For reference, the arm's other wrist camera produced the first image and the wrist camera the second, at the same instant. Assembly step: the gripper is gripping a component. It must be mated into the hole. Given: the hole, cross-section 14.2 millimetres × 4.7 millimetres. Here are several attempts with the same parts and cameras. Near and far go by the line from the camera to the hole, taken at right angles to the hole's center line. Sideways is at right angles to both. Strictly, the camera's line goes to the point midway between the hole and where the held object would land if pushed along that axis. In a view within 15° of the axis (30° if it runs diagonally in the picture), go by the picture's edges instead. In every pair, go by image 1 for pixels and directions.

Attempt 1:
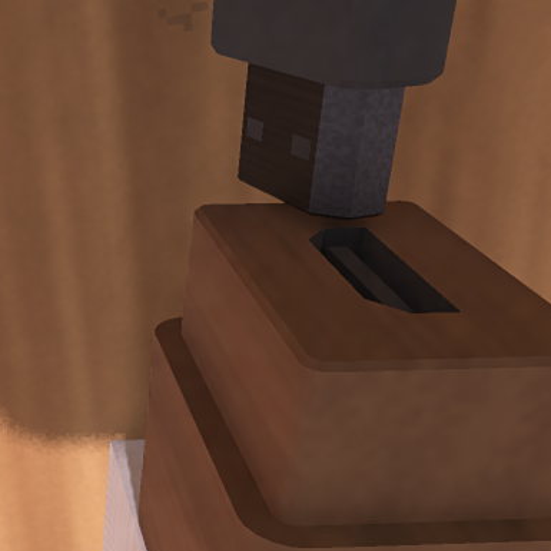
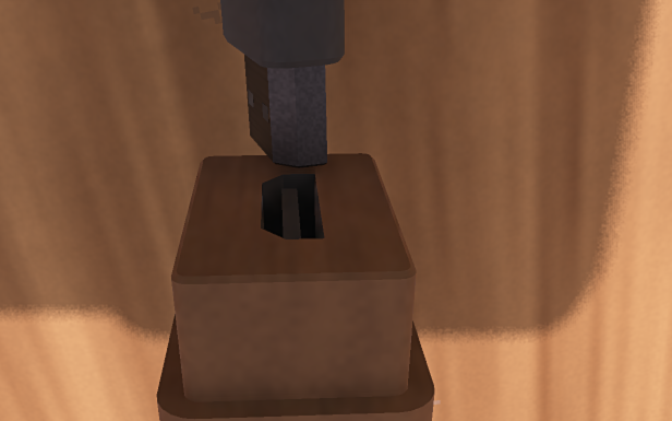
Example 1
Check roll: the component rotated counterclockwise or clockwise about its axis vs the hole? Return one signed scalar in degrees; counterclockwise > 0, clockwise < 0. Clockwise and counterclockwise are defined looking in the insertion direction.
13.7
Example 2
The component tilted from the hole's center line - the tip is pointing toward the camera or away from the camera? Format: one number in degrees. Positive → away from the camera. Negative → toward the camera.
-1.0
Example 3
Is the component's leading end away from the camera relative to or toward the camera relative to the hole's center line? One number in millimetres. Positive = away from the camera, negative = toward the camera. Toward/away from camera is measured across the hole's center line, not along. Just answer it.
12
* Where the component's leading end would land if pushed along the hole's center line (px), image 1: (296, 199)

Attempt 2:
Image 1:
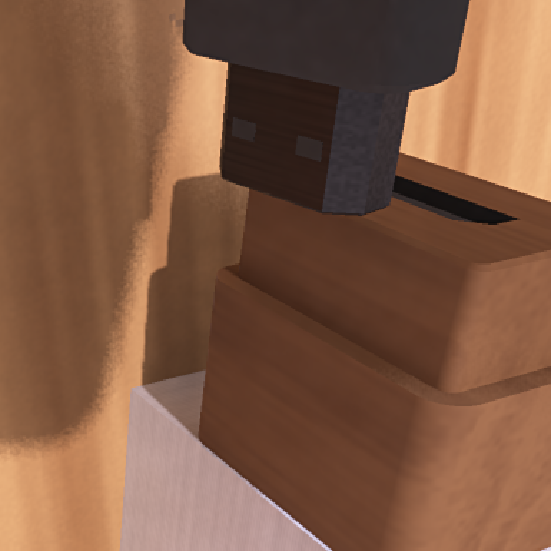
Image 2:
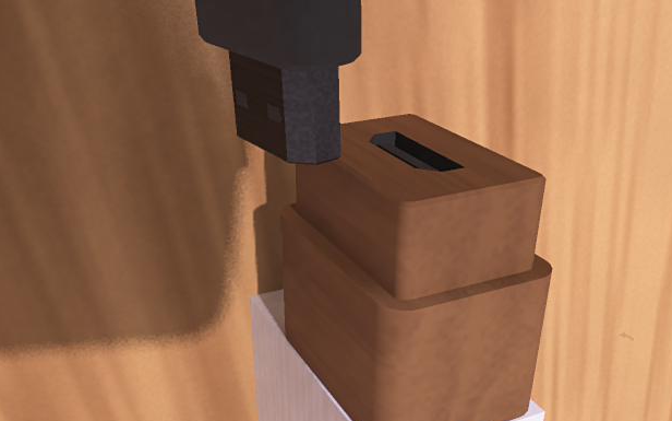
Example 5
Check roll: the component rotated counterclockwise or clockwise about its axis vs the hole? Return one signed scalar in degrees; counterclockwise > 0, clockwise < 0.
8.5
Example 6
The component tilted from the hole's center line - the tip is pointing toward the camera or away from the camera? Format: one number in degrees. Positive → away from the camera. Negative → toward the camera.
1.7
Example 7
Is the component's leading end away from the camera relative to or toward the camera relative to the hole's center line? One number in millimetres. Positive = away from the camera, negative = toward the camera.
-11
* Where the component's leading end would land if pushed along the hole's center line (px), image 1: (284, 229)

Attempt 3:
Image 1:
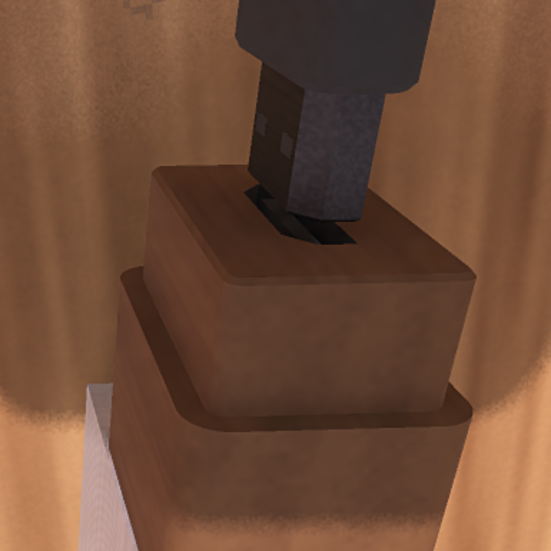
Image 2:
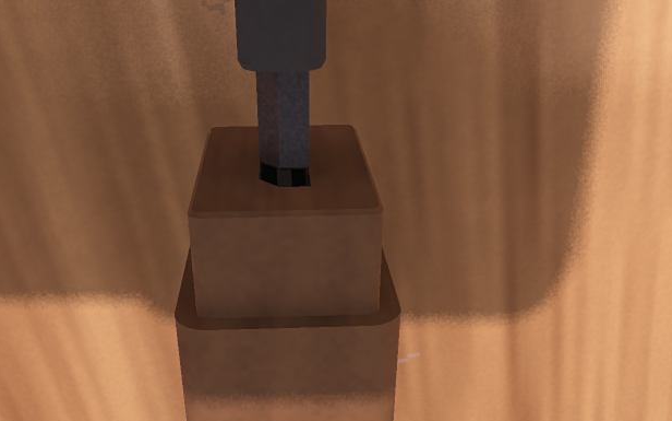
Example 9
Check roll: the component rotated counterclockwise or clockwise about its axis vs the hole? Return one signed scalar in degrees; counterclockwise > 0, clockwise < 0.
0.0
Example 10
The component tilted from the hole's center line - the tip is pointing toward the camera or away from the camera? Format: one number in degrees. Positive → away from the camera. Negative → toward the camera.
0.0
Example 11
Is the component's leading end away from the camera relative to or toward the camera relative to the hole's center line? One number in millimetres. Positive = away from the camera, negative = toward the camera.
0
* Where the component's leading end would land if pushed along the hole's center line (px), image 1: (292, 211)
